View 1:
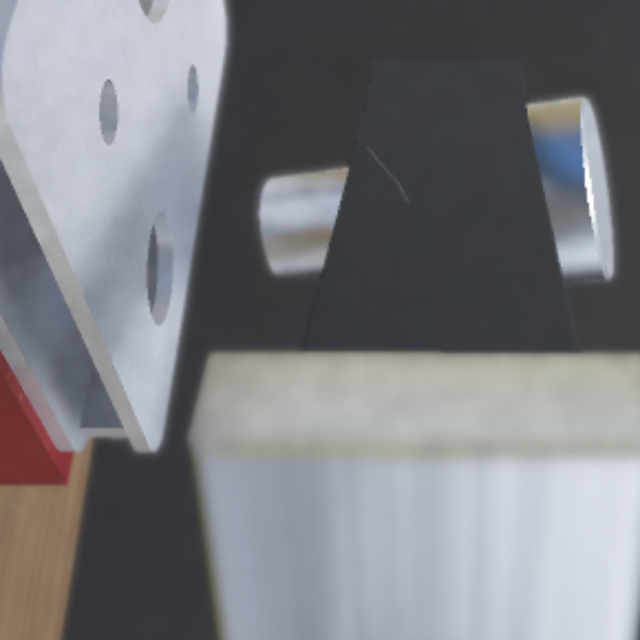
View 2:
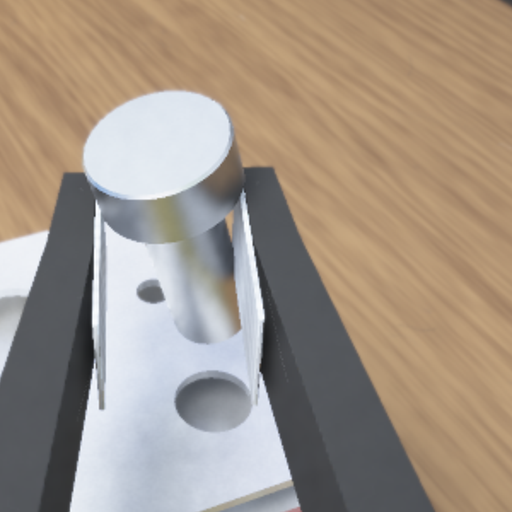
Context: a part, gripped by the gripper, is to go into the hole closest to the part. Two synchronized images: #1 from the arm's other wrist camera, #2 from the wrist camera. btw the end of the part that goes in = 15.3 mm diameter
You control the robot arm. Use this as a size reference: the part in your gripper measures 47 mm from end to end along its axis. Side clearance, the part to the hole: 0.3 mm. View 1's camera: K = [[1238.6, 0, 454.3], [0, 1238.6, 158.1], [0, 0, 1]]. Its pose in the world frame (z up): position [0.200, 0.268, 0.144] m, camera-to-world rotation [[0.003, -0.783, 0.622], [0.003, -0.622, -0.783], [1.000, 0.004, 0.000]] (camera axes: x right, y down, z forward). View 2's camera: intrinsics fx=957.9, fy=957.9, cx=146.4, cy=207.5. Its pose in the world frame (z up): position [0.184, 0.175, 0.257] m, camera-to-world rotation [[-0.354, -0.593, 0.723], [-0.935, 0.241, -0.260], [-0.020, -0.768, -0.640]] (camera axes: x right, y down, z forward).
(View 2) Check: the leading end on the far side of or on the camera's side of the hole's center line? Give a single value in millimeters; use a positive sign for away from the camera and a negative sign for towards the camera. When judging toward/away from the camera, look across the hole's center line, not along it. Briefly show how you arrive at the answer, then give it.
View 2: leading end at (211, 312), hole at (213, 400)
View 1: leading end at (279, 229), hole at (160, 268)
Let g be the gap along the axis, d the offset away from view 2's camera, and s the offset to the right in view 2
s ≈ -1.0 mm
In view 2 it looks 17.2 mm out along the axis: 0.63 g + 0.78 d = 17.2
In view 1 it looks 16.8 mm out along the axis: 0.97 g + 0.2 d + 0.12 s = 16.8
Solving: g = 15.5 mm, d = 9.6 mm
Answer: 9.6
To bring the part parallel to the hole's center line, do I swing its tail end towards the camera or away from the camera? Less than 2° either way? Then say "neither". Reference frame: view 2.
away
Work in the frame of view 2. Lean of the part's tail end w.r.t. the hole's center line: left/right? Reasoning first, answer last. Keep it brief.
Leading end at (211, 312)
30 mm back along its center line: (178, 211)
If it were straight, that would be at (215, 195)
The difference has a component of 35.7 px left
At about 5.61 px/mm, that's 35.7 / 5.61 = 6.4 mm
Its tail end leans asin(6.4 / 30) = 12° that way, so its leading end points right
Answer: left
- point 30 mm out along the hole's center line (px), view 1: (374, 269)
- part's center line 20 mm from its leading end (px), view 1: (410, 212)
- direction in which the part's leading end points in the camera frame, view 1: [-0.97, 0.13, 0.20]
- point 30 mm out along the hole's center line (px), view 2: (217, 295)
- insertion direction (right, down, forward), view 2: [0.02, 0.77, 0.64]
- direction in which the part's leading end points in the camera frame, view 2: [0.24, 0.67, 0.70]
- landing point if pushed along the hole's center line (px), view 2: (209, 364)
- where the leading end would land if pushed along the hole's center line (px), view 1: (174, 229)
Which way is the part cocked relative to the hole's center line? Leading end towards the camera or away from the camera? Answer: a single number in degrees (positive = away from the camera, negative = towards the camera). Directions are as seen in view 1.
12
